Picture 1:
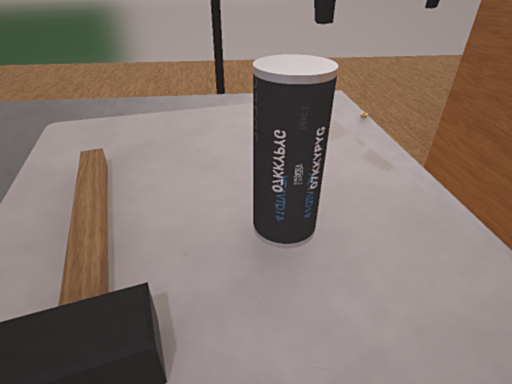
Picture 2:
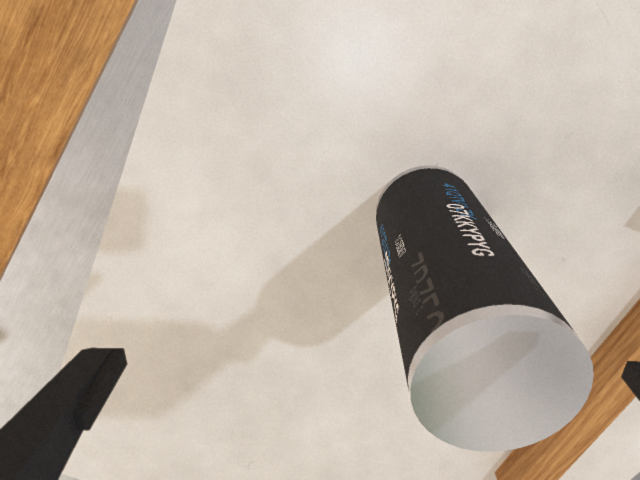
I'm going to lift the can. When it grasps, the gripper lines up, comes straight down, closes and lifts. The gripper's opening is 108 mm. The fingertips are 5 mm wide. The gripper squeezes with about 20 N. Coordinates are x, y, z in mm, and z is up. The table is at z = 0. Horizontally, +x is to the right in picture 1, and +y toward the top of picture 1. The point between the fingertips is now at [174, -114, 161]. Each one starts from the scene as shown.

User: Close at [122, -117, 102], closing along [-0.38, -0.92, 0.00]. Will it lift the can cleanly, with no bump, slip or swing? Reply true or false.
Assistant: true

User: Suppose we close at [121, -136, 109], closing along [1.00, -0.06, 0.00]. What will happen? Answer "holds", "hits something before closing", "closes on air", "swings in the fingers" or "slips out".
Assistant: slips out

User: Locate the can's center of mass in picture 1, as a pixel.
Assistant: [288, 158]

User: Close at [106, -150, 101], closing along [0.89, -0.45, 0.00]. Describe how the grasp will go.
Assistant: The fingers miss it, and close on air.

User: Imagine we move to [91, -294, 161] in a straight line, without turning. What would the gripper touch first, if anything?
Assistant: Nothing

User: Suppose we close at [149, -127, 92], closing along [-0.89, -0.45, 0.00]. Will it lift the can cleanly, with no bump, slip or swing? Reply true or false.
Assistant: false

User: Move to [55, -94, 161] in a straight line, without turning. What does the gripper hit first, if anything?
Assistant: Nothing

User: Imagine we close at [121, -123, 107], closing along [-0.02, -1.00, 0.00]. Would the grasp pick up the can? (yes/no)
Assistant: yes

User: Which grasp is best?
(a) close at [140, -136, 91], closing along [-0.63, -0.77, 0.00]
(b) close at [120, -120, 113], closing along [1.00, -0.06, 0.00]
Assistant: (b)

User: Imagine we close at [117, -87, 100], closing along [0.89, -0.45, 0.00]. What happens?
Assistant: A finger catches its edge, and pushes it aside.

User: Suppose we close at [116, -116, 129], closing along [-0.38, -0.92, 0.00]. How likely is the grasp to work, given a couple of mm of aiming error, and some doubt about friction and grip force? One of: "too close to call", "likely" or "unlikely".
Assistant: likely

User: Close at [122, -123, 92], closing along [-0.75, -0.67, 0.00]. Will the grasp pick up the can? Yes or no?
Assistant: Yes

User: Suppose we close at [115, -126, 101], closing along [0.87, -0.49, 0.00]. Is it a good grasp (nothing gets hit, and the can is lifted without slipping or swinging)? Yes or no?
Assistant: Yes
